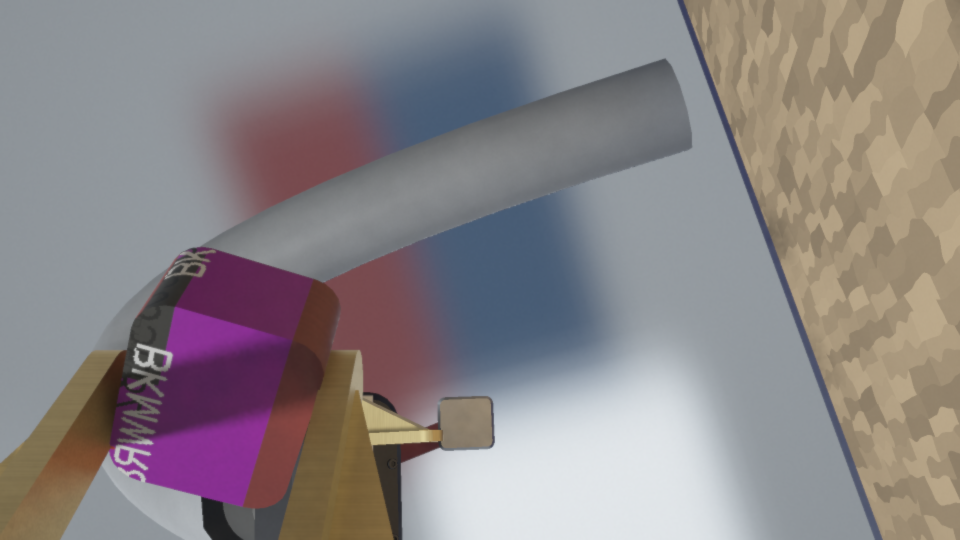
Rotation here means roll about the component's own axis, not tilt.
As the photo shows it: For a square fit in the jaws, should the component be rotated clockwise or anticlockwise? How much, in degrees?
Anticlockwise, 20 degrees
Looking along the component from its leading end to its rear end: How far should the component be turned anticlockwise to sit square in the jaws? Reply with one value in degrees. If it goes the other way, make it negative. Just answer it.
-20
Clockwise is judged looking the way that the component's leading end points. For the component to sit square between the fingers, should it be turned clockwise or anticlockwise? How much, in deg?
Anticlockwise, 20 degrees
